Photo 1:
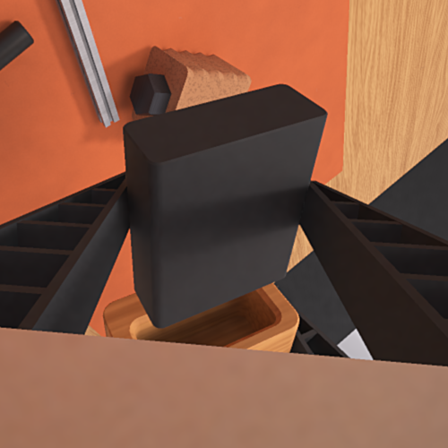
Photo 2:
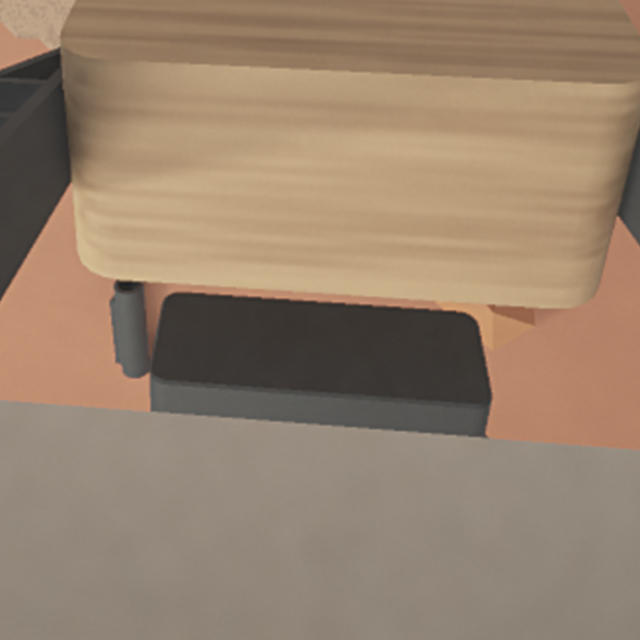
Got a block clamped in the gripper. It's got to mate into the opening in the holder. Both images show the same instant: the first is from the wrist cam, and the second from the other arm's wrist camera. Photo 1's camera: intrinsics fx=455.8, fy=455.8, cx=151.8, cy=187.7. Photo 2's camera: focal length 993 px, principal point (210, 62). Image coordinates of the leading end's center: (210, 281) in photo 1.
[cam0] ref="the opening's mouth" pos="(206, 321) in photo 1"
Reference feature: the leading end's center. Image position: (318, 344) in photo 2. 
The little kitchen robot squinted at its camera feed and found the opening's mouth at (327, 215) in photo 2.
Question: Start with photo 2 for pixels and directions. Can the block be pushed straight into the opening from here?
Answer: Yes. It's lined up and straight, so slide it straight in.

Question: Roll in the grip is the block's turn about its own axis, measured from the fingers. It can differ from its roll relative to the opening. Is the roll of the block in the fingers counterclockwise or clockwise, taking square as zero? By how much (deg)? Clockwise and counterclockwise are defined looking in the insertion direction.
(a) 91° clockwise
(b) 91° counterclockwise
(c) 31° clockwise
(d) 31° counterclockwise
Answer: d

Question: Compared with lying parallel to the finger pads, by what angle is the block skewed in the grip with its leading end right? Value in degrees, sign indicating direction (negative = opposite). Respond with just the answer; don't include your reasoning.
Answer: 0
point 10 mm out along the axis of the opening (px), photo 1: (207, 307)
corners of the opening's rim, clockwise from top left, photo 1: (131, 325), (248, 277), (280, 318), (155, 374)
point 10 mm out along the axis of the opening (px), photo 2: (324, 265)
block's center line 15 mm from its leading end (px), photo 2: (313, 406)
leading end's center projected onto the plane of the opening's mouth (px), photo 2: (327, 217)
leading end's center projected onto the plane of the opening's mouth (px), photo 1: (206, 322)

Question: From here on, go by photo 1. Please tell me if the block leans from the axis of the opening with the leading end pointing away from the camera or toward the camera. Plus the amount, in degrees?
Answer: 0°
